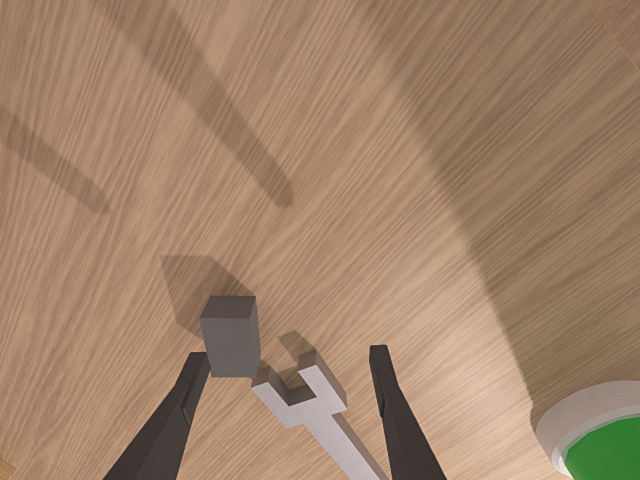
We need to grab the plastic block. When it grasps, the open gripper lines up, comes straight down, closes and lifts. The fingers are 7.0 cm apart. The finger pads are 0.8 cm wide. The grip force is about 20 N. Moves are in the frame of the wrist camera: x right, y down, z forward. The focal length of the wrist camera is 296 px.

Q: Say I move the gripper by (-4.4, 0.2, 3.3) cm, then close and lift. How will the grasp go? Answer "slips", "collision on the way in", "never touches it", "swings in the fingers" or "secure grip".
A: secure grip

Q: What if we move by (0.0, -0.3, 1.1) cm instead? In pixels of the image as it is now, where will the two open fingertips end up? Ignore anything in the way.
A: (218, 345) and (365, 339)

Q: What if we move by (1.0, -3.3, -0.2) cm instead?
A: (230, 285) and (392, 279)

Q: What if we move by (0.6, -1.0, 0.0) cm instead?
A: (223, 337) and (383, 331)

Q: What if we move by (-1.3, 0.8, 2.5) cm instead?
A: (201, 356) and (335, 350)

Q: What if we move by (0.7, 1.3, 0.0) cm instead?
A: (225, 389) and (384, 383)

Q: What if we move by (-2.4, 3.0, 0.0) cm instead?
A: (154, 429) and (314, 422)

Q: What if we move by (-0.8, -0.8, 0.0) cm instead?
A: (192, 340) and (351, 334)
